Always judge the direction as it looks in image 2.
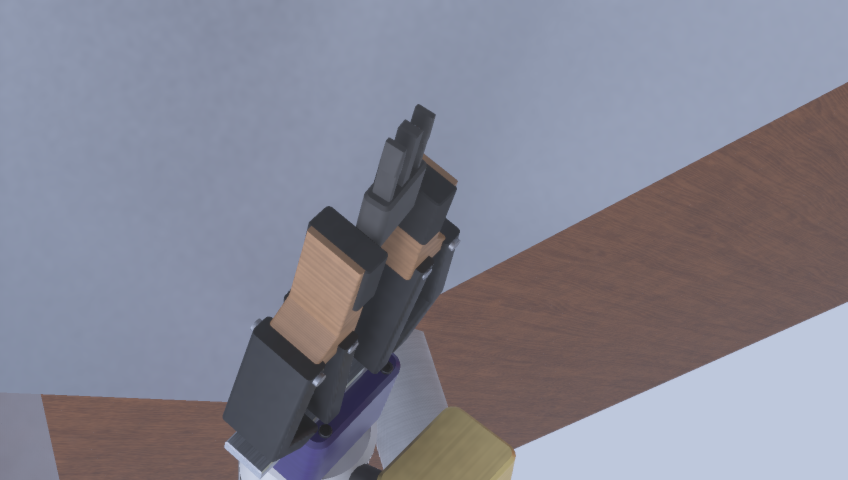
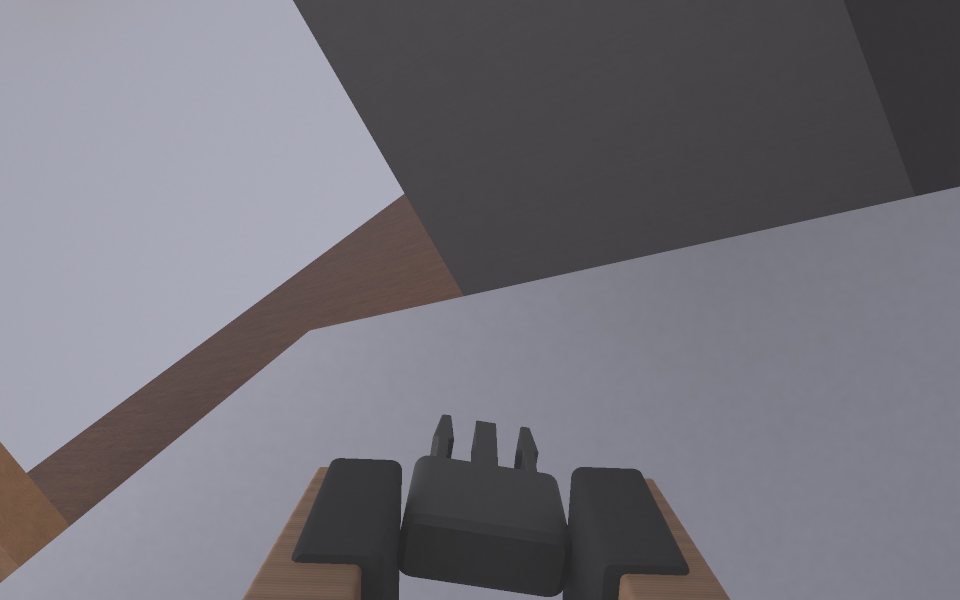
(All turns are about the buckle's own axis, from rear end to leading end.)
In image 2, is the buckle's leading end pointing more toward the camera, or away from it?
Away

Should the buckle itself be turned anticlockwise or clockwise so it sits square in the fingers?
Anticlockwise
